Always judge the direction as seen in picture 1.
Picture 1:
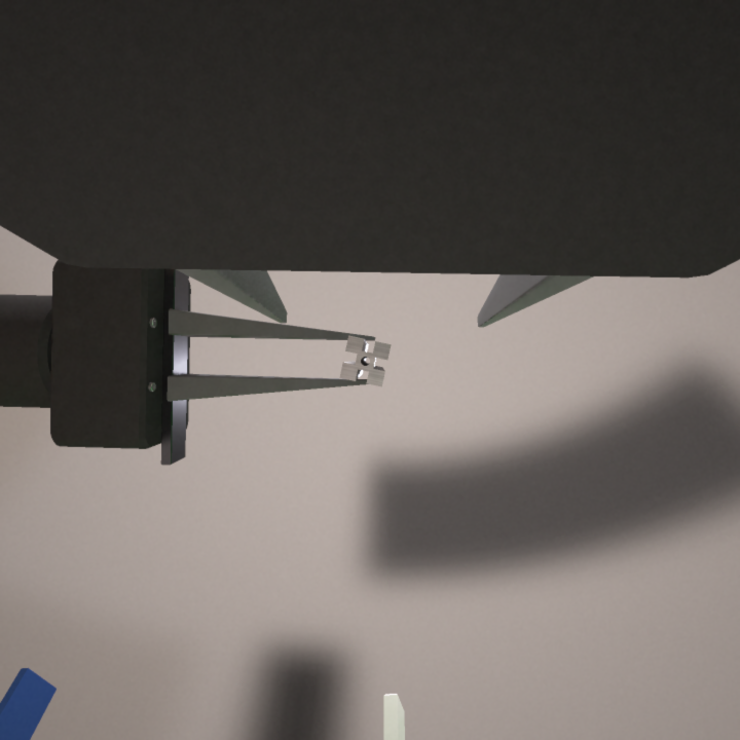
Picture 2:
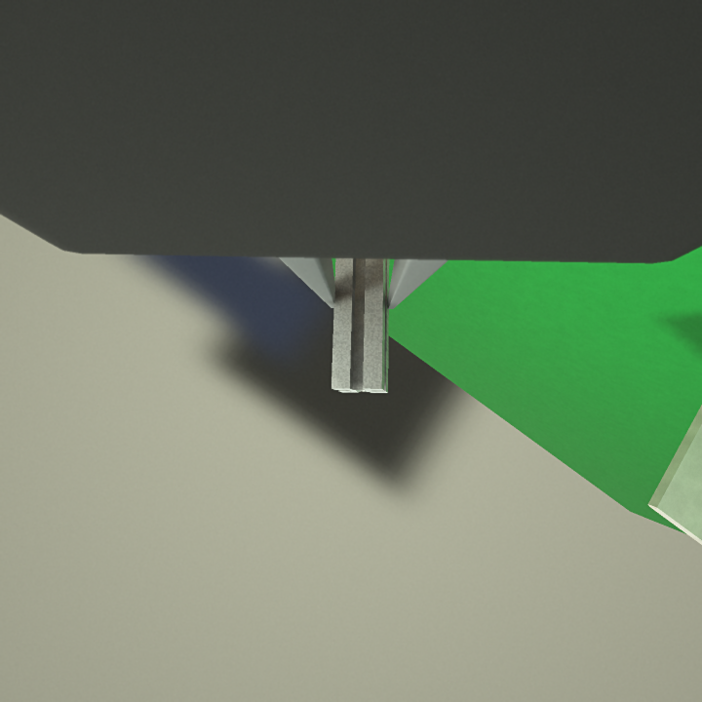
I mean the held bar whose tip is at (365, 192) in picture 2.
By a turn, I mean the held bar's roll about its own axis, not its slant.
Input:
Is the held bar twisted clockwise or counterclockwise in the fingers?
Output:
Clockwise
